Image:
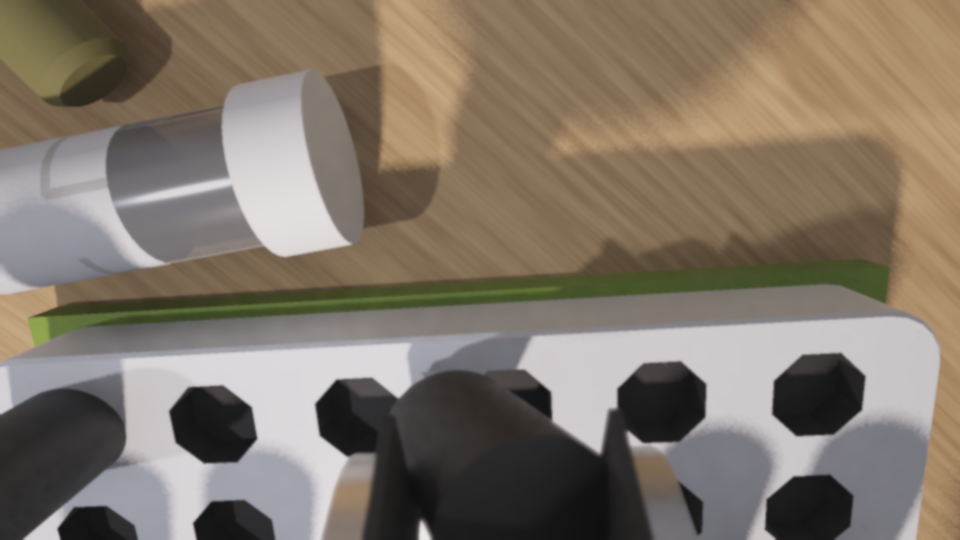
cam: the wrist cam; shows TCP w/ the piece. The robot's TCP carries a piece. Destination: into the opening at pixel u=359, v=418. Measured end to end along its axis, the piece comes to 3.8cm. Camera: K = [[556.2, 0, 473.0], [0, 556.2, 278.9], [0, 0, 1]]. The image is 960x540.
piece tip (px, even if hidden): [439, 410]
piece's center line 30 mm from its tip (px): [502, 484]
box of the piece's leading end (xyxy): [399, 369, 478, 451]
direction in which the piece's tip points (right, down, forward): [-0.30, -0.06, 0.95]
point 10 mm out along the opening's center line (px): [344, 448]
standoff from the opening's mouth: 3.0 mm
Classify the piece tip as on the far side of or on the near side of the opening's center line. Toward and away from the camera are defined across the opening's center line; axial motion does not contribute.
near side
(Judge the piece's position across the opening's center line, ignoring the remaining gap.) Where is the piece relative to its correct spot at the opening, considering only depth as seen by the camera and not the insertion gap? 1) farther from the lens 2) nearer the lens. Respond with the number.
2
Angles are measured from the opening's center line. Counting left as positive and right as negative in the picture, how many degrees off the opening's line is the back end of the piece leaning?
-15°
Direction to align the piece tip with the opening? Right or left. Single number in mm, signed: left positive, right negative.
12.5
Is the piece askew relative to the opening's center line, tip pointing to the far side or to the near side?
far side
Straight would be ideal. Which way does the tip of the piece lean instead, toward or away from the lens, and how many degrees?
Away from the lens, 16°
